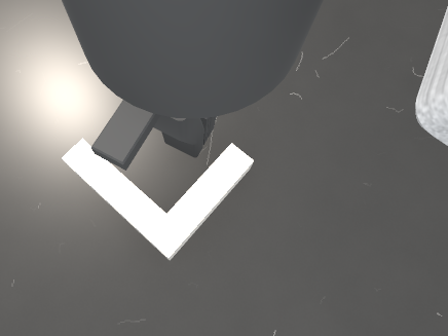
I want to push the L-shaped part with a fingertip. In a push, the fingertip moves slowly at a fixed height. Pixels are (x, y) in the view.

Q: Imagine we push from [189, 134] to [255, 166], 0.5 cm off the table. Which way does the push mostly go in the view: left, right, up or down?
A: right

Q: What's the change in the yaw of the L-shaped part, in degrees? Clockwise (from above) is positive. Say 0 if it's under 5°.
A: 27
